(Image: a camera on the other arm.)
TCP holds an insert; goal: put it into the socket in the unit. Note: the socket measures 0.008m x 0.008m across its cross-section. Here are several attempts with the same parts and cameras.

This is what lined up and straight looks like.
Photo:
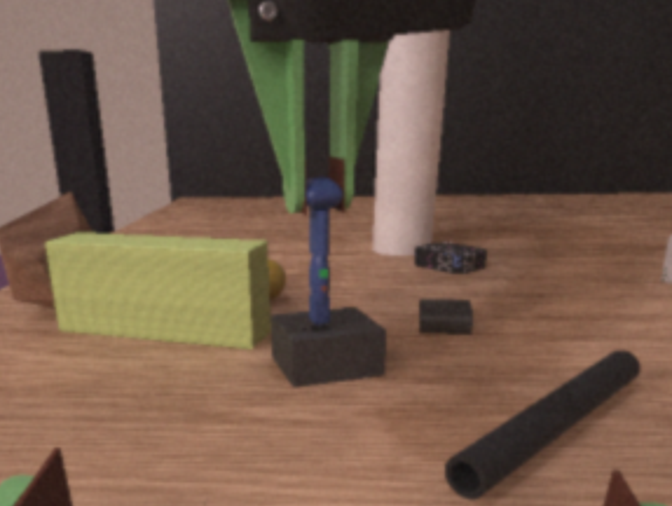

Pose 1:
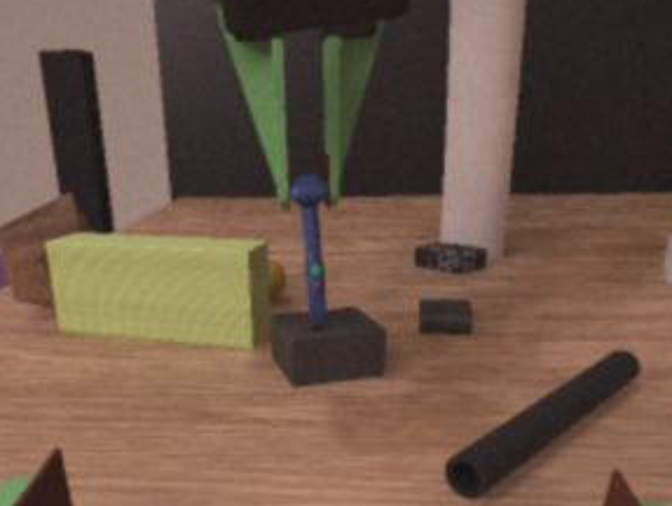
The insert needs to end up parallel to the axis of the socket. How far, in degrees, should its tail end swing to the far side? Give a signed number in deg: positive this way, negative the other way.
1
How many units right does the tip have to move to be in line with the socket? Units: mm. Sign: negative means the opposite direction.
0.6
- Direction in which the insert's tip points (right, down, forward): [0.10, 0.92, 0.38]
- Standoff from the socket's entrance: 4.1 mm

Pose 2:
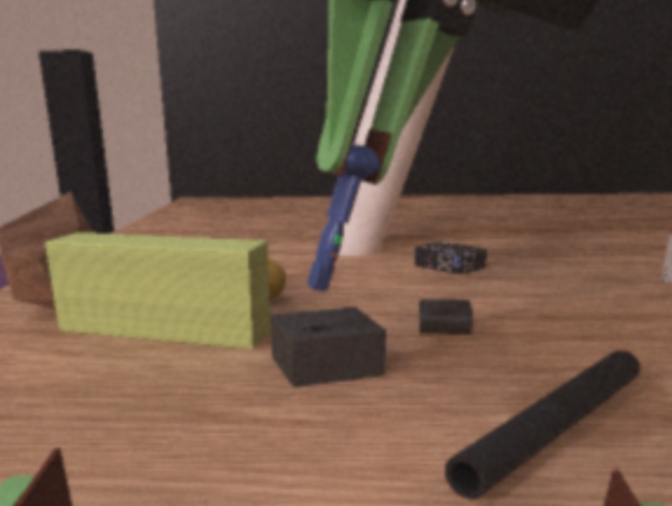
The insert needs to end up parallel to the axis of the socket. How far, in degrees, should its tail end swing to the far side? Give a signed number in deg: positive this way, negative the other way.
-4
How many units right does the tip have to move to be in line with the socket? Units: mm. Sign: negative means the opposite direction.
1.2
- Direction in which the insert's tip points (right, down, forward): [-0.27, 0.92, 0.29]
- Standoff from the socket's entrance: 17.1 mm
